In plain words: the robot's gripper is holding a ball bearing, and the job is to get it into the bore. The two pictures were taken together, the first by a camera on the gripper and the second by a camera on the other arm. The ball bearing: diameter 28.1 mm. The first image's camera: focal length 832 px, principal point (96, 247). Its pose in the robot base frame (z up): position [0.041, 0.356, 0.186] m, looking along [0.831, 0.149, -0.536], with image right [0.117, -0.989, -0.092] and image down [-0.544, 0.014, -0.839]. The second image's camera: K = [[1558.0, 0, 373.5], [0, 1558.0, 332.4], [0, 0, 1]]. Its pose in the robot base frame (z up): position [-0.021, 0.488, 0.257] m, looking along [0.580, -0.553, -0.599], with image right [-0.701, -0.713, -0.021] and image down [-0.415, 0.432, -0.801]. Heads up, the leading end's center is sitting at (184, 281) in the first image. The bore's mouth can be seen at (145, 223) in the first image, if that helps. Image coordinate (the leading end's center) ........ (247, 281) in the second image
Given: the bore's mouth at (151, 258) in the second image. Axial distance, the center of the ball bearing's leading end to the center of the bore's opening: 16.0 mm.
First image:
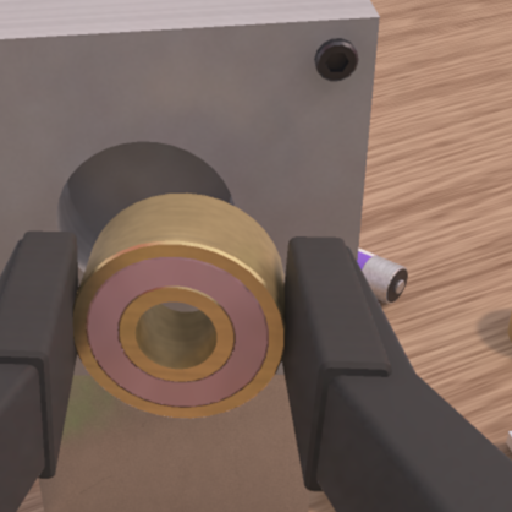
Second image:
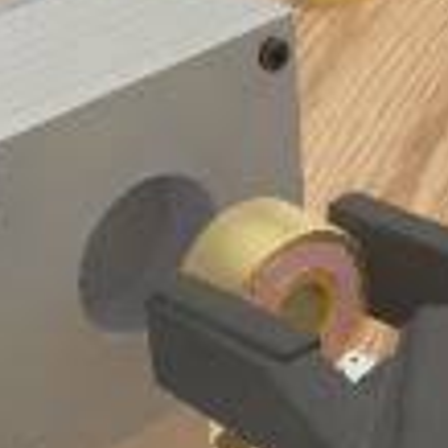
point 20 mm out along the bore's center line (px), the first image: (138, 296)
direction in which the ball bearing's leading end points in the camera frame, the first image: [0.17, -0.49, 0.85]
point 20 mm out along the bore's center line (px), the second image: (233, 307)
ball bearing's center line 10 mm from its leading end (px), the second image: (287, 305)
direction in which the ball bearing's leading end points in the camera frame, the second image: [-0.66, -0.39, 0.64]
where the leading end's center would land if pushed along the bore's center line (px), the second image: (182, 243)
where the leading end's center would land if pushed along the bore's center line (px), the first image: (185, 223)

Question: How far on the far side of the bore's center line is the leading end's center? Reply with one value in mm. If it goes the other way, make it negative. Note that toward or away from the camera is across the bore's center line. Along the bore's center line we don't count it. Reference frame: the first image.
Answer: 0

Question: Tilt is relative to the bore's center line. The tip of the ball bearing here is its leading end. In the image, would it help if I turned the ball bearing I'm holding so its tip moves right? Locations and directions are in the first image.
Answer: No

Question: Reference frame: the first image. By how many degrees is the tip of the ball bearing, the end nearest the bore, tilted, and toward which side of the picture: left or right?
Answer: 4° to the right

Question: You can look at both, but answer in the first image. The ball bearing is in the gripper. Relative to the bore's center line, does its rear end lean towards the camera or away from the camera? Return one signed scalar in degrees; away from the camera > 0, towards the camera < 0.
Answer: -3

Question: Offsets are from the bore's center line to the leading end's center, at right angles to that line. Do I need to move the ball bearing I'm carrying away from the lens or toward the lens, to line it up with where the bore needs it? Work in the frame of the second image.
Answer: I need to move it toward the lens.

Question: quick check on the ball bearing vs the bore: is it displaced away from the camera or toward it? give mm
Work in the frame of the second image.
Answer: away from the camera, 5 mm
